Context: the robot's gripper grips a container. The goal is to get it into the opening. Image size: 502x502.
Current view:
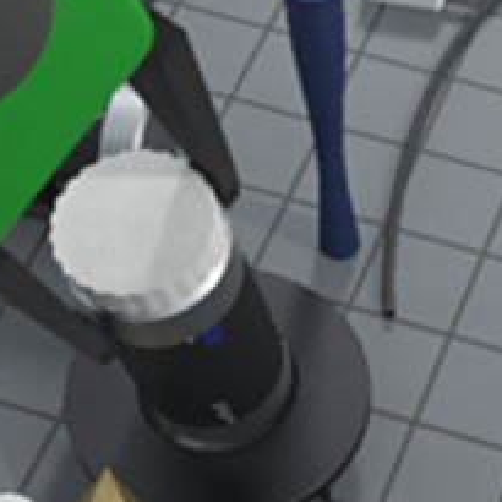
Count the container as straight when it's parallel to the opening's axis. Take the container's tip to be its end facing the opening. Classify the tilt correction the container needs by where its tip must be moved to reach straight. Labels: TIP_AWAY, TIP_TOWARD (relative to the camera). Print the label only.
TIP_TOWARD
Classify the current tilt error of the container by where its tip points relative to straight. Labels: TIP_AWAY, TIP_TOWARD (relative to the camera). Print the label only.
TIP_AWAY
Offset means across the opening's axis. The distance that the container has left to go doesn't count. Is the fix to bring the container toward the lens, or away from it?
Away from the lens, 2 mm.
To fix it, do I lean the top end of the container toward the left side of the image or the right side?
Right side
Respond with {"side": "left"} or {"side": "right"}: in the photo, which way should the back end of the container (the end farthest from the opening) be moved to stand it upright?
{"side": "right"}
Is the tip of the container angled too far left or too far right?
Too far right
